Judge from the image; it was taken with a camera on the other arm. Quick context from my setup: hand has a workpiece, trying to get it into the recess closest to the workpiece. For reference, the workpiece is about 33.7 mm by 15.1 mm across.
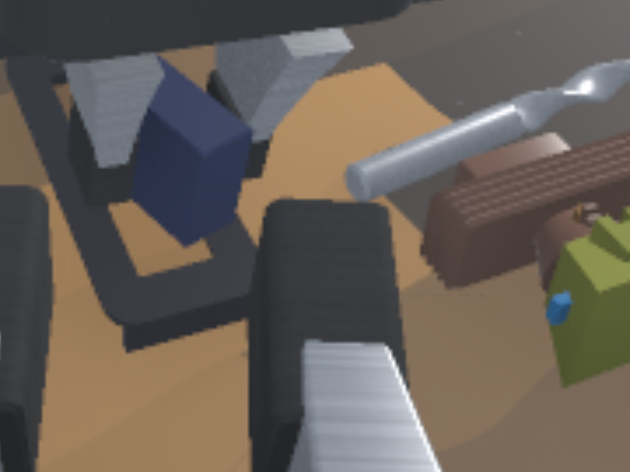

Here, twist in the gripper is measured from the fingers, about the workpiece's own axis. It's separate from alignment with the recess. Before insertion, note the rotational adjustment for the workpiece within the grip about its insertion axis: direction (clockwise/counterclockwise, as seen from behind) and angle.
Clockwise, 21.9°
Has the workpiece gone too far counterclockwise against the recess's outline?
Yes
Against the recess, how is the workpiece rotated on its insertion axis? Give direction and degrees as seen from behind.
Anticlockwise 21.8°
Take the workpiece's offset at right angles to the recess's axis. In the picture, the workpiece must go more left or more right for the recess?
More left
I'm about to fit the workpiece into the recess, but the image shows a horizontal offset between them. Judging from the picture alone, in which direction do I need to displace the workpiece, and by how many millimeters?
Left, 2.2 mm.
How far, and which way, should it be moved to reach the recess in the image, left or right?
2.2 mm left
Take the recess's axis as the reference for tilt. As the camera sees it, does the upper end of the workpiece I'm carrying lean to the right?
Yes
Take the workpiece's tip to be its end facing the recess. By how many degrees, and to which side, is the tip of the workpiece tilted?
6.5° to the left
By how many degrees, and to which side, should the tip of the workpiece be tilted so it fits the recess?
6.5° to the right
